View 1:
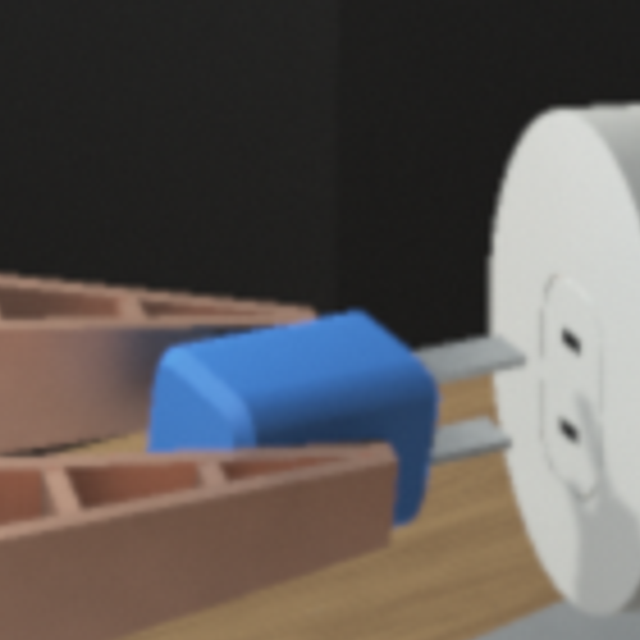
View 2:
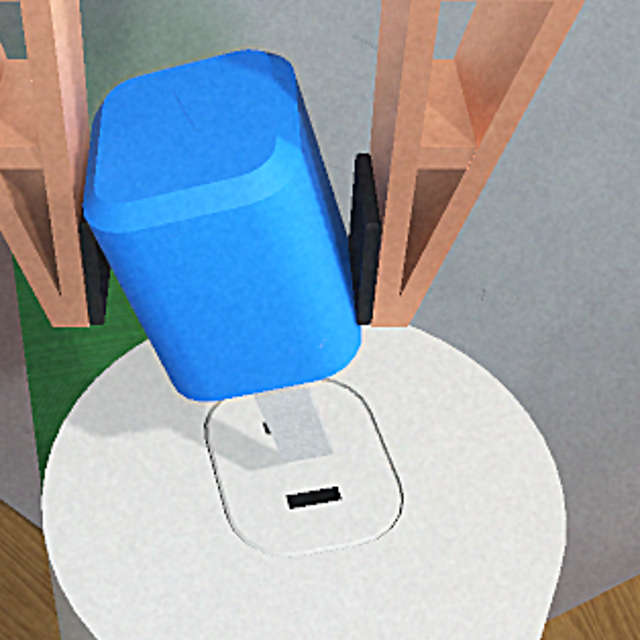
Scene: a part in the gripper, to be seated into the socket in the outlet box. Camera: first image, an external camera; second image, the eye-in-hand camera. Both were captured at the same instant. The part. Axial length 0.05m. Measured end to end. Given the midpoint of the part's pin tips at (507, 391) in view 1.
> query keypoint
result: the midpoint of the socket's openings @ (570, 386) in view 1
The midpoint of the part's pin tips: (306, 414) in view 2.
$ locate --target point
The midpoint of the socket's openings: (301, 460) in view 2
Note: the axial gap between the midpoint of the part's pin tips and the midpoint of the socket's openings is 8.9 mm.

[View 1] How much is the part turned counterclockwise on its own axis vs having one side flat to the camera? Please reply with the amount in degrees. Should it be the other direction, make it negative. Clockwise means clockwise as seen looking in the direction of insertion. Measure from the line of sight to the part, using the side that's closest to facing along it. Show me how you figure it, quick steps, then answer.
Across its tip, its midline runs from (499, 437) to (515, 345)
Square to the camera, that would run from (518, 443) to (496, 339)
So it's rolled about 35° clockwise
Answer: -35
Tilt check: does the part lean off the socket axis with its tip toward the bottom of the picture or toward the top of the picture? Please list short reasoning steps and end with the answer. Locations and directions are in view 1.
Tip at (507, 391)
30 mm back along its center line: (321, 431)
If it were straight, that would be at (291, 411)
The difference has a component of 22.6 px toward the bottom of the picture
At about 7.69 px/mm, that's 22.6 / 7.69 = 2.9 mm
Its rear end leans asin(2.9 / 30) = 6° that way, so its tip points toward the top of the picture
Answer: Up
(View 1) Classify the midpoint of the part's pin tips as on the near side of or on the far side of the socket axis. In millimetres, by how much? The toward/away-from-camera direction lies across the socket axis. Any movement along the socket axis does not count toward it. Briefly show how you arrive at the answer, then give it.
View 1: tip at (507, 391), socket at (570, 386)
View 2: tip at (306, 414), socket at (301, 460)
Let g be the gap along the axis, d the offset away from view 1's camera, and s the offset downward in view 1
s ≈ -0.2 mm
In view 1 it looks 8.5 mm out along the axis: 0.94 g + 0.34 d = 8.5
In view 2 it looks 0.4 mm across the axis (right is positive): 0.8 d - 0.6 s = 0.4
Solving: g = 8.9 mm, d = 0.4 mm
Answer: Far side, 0.4 mm
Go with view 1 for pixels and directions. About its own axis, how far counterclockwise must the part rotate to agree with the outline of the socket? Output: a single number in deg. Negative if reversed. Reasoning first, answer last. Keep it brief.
Across its tip, its midline runs from (499, 437) to (515, 345)
Matched to the socket, that would run from (506, 441) to (508, 340)
So it's rolled about 13° clockwise
Answer: +13
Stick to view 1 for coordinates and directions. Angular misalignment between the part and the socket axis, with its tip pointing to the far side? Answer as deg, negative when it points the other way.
+16
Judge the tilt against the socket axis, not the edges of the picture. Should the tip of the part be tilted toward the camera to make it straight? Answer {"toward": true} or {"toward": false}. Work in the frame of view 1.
{"toward": true}
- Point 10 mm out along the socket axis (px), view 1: (500, 393)
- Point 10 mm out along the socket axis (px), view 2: (304, 409)
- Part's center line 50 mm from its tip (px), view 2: (184, 123)
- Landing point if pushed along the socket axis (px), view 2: (303, 459)
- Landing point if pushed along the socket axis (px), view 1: (570, 385)
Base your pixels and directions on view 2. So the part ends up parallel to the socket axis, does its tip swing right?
No
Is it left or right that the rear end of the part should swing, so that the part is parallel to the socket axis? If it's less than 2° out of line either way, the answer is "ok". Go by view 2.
Right
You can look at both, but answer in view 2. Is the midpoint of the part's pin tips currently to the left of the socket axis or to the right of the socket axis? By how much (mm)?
Right, 0.4 mm
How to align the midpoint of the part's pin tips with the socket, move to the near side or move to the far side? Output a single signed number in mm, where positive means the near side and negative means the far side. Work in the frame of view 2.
0.0
